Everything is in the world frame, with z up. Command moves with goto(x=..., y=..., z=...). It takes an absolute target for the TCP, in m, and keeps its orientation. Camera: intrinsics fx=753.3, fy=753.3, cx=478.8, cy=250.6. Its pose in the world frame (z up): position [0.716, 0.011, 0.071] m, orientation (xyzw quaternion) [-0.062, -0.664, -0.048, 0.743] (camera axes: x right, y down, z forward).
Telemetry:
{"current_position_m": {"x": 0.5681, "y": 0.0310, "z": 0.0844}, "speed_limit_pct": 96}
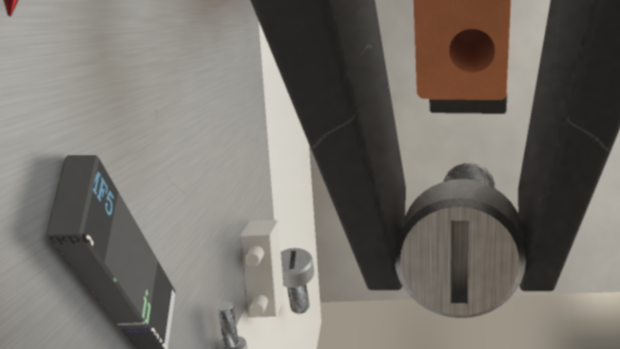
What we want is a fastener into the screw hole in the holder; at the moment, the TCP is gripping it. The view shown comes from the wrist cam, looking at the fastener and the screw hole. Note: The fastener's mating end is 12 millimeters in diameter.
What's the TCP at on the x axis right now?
0.5681
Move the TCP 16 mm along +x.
goto(x=0.5841, y=0.0310, z=0.0844)
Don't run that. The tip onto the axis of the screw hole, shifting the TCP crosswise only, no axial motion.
goto(x=0.5731, y=0.0222, z=0.0849)
